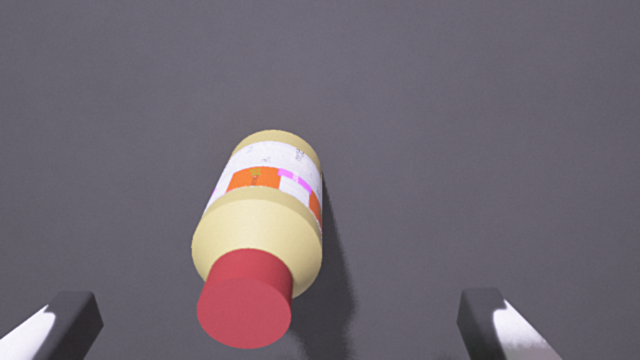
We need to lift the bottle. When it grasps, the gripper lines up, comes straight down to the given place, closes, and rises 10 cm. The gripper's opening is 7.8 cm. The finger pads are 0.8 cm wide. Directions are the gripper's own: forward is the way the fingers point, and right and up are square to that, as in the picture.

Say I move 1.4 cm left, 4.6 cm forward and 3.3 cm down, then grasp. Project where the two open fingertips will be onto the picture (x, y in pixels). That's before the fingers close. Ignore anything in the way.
(143, 286) and (366, 284)

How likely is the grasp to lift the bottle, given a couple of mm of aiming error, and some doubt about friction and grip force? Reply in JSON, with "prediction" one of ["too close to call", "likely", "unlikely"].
{"prediction": "too close to call"}
